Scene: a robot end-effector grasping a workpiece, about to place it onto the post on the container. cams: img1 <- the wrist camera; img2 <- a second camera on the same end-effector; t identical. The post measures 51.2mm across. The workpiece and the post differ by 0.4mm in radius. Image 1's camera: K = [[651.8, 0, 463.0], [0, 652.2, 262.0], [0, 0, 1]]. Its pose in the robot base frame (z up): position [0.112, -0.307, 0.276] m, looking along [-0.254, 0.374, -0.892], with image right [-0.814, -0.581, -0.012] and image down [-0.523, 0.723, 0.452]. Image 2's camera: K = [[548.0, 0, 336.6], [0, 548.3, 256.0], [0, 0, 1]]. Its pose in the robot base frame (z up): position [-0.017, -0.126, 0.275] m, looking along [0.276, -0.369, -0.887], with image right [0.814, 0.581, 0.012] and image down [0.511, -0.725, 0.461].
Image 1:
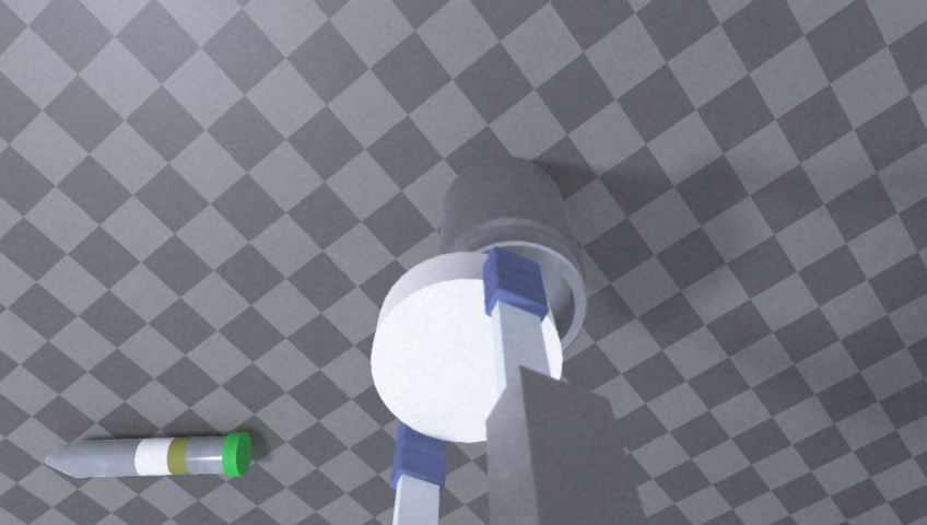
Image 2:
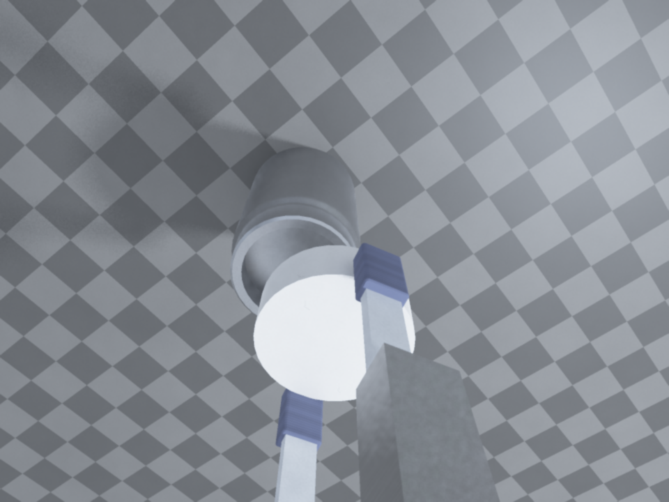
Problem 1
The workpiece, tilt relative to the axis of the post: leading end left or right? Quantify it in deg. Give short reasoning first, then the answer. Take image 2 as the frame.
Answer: Leading end at [335, 309]
10 mm back along its center line: [334, 325]
If it were straight, that would be at [335, 324]
The difference has a component of 0.5 px left
At about 2.83 px/mm, that's 0.5 / 2.83 = 0.2 mm
Its back end leans asin(0.2 / 10) = 1° that way, so its leading end points right
Answer: right, 1°

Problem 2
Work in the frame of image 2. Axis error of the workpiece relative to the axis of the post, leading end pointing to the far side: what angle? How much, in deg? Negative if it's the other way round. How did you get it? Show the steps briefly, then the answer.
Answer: Leading end at [335, 309]
10 mm back along its center line: [334, 325]
If it were straight, that would be at [335, 324]
The difference has a component of 1.3 px to the far side
At about 2.35 px/mm, that's 1.3 / 2.35 = 0.6 mm
Its back end leans asin(0.6 / 10) = 3° that way, so its leading end points to the near side
Answer: -3

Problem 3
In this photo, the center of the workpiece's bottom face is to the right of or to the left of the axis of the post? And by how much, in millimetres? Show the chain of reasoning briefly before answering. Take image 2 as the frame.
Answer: Leading end at [335, 309], post at [294, 275]
Gap along the axis ≈ 18.9 mm
Pushed straight on, it lands at [334, 283]
Its miss has a component of 40.7 px right
Scale that way ≈ 2.51 px/mm
Offset = 40.7 / 2.51 = 16.2 mm
Answer: right, 16.2 mm

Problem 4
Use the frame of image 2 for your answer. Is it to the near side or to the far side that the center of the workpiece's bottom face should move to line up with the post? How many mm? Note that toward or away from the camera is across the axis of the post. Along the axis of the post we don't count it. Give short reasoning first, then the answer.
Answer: Image 2: leading end at [335, 309], post at [294, 275]
Image 1: leading end at [465, 331], post at [513, 310]
Let g be the gap along the axis, d the offset away from image 2's camera, and s the offset to the right in image 2
s ≈ 16.2 mm
In image 2 it looks 10.5 mm out along the axis: 0.5 g + 0.87 d - 0.07 s = 10.5
In image 1 it looks 5.1 mm out along the axis: 0.52 g - 0.84 d - 0.16 s = 5.1
Solving: g = 18.9 mm, d = 2.5 mm
Answer: near side, 2.5 mm

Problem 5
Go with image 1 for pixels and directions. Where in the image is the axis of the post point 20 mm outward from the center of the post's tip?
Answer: [517, 343]

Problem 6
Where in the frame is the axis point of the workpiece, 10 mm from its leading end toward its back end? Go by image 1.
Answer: [466, 348]

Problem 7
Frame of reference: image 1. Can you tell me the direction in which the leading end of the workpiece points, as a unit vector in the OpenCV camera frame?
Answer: [-0.01, -0.40, 0.91]

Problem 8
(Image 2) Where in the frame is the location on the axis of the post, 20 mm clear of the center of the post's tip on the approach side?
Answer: [291, 302]

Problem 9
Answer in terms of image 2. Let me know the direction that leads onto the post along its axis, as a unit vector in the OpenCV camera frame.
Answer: [-0.01, -0.46, 0.89]

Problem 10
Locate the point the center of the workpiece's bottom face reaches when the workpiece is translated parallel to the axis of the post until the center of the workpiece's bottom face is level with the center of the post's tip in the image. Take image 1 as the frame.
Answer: [466, 301]
